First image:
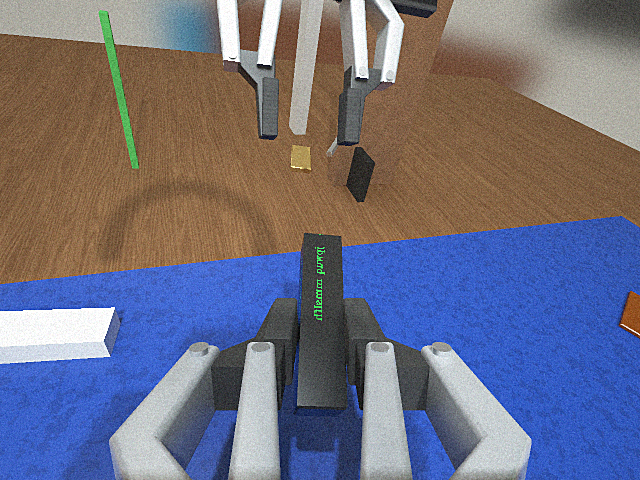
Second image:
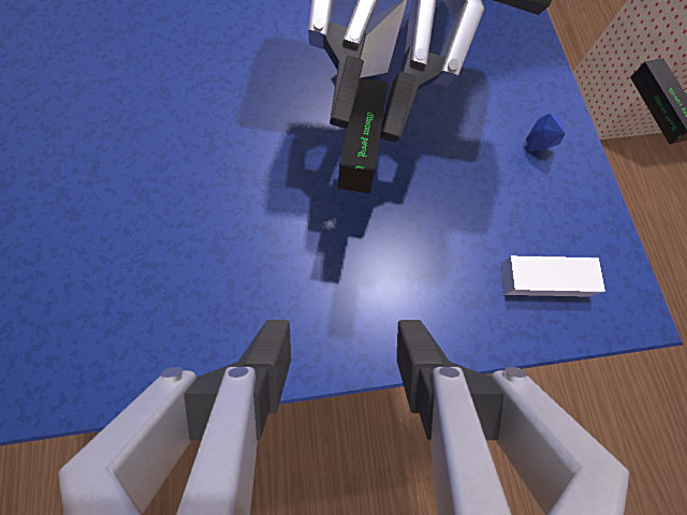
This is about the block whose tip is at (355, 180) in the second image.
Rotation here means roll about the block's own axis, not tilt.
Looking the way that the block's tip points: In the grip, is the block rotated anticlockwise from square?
no

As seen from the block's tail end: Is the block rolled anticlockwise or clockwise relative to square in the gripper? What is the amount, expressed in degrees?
8 degrees clockwise

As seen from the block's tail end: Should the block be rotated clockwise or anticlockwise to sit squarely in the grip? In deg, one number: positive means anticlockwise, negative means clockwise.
8
